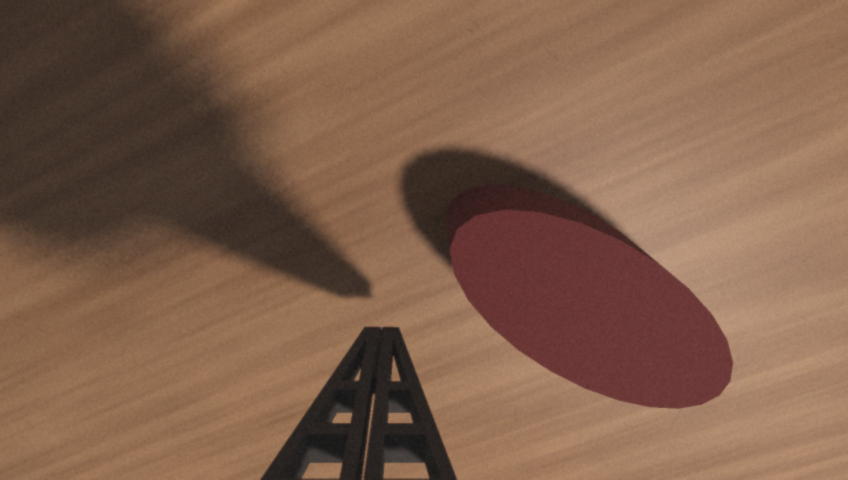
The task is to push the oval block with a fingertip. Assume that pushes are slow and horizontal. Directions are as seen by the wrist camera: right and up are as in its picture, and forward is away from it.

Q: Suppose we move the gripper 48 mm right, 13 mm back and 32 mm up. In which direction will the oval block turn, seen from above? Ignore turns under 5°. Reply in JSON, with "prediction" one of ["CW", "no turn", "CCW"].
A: {"prediction": "CW"}

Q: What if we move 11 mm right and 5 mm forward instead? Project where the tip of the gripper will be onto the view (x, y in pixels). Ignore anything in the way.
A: (418, 330)

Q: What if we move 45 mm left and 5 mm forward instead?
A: (243, 330)
